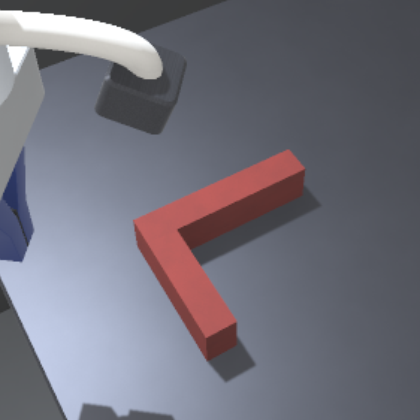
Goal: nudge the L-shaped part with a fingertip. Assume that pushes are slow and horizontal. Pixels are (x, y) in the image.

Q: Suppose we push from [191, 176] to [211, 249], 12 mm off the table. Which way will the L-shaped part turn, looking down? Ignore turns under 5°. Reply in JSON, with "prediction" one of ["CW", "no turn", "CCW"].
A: {"prediction": "no turn"}

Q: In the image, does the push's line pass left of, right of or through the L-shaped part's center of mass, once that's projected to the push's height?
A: Through it

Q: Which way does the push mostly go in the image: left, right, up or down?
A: down
